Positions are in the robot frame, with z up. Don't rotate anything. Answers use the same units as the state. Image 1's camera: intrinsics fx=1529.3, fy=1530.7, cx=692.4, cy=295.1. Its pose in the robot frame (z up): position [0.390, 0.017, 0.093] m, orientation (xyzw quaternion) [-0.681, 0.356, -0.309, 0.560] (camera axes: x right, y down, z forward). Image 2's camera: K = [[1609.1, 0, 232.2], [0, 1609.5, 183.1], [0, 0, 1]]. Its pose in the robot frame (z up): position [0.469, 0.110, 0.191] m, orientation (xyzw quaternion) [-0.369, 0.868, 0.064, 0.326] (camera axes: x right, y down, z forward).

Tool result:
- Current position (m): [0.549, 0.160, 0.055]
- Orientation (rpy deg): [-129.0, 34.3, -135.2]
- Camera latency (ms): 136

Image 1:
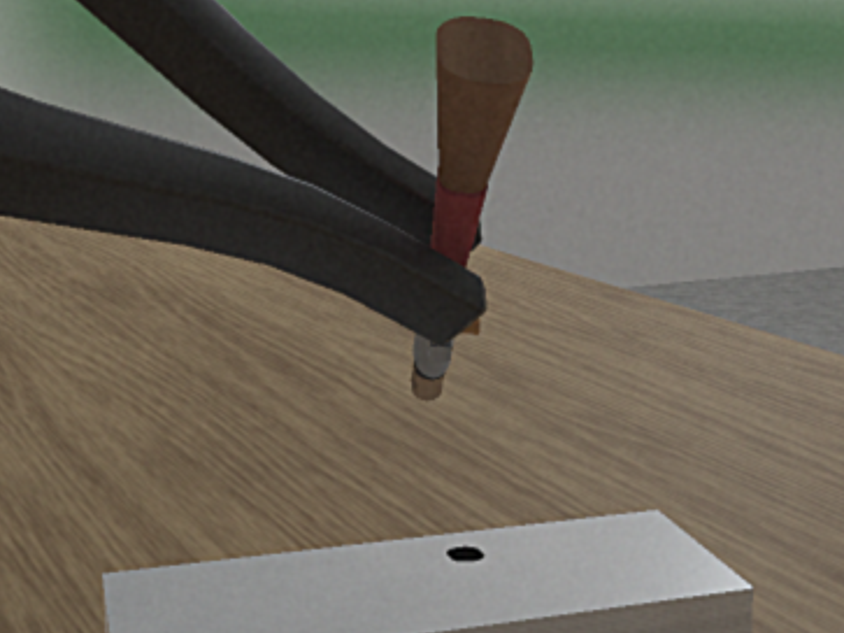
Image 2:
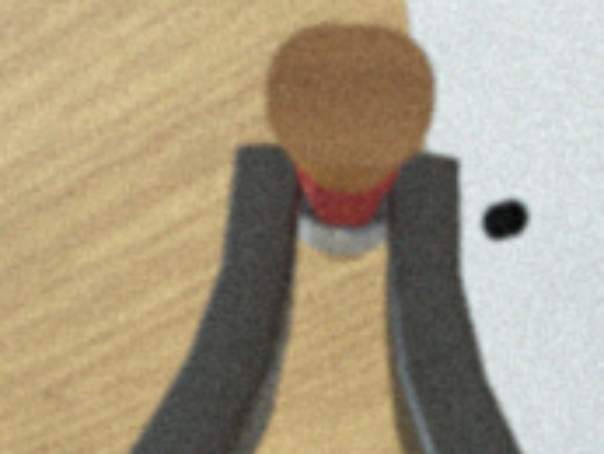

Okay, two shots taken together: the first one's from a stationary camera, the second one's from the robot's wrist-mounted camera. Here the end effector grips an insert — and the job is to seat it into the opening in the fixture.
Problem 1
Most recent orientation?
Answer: [-129.0, 34.3, -135.2]

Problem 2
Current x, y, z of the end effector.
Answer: [0.549, 0.160, 0.055]

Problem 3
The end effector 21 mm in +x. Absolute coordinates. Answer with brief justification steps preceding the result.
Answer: Now at [0.549, 0.160, 0.055]
Move by [0.021, 0.000, 0.000]
x: 0.549 + 0.021 = 0.570
y: 0.160 + 0.000 = 0.160
z: 0.055 + 0.000 = 0.055
Final answer: [0.570, 0.160, 0.055]

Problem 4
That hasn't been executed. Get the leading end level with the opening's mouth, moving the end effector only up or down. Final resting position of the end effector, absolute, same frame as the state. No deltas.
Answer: [0.549, 0.160, 0.031]
